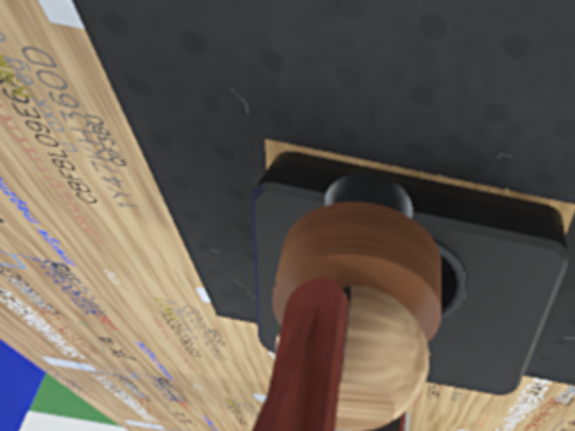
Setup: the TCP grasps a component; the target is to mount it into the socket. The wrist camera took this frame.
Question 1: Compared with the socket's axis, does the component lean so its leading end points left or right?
left
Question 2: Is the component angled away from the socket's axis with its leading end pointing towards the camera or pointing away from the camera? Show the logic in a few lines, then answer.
Leading end at [368, 206]
50 mm back along its center line: [353, 353]
If it were straight, that would be at [329, 319]
The difference has a component of 30.5 px away from the camera
At about 3.29 px/mm, that's 30.5 / 3.29 = 9.3 mm
Its tail end leans asin(9.3 / 50) = 11° that way, so its leading end points towards the camera
=> towards
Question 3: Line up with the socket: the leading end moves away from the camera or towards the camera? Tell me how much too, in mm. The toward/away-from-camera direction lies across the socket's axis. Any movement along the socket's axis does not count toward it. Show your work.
Leading end at [368, 206], socket at [414, 284]
Gap along the axis ≈ 3.0 mm
Pushed straight in, it lands at [370, 201]
Its miss has a component of 67.6 px towards the camera
Scale that way ≈ 2.87 px/mm
Offset = 67.6 / 2.87 = 23.6 mm
=> away, 23.6 mm
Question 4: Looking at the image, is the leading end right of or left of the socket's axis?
left
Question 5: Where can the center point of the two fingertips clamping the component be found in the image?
[355, 339]
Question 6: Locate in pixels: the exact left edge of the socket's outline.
[372, 273]
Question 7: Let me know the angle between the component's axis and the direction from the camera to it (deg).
41 deg
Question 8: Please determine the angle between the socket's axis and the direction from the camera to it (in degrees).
36 deg
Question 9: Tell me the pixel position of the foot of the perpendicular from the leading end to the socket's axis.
[413, 290]
